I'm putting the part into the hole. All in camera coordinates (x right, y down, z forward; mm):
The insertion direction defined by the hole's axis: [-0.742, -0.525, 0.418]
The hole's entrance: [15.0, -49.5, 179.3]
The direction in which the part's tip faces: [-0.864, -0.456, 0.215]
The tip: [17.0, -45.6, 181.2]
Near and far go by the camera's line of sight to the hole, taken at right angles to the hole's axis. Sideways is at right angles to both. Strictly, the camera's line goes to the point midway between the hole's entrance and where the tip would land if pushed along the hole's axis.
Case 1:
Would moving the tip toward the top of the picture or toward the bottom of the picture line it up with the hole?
Up

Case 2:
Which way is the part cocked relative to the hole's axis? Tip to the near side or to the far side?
Near side

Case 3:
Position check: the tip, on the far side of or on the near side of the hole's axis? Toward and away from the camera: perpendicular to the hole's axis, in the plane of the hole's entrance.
Far side

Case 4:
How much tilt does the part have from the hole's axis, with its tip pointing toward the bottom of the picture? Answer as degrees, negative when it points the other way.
3
